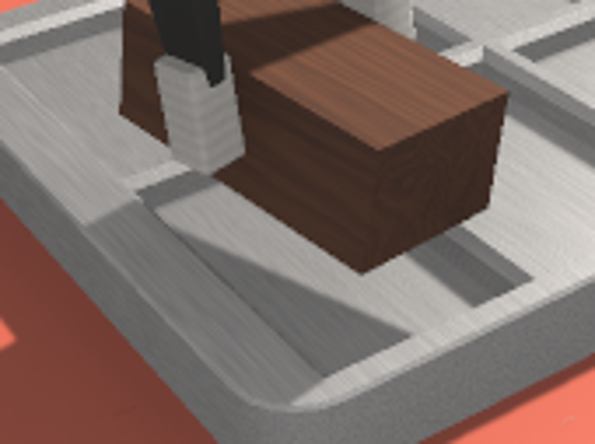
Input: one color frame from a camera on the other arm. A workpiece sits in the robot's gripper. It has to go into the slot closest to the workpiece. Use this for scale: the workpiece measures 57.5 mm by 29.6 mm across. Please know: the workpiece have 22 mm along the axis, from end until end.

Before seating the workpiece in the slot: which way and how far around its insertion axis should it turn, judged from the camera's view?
clockwise 12°
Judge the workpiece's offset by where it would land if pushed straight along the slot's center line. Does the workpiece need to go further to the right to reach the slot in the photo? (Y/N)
Y
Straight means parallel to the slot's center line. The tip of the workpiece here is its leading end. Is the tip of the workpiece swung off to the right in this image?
No.
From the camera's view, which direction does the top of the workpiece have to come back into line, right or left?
Left
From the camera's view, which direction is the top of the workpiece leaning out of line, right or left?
Right
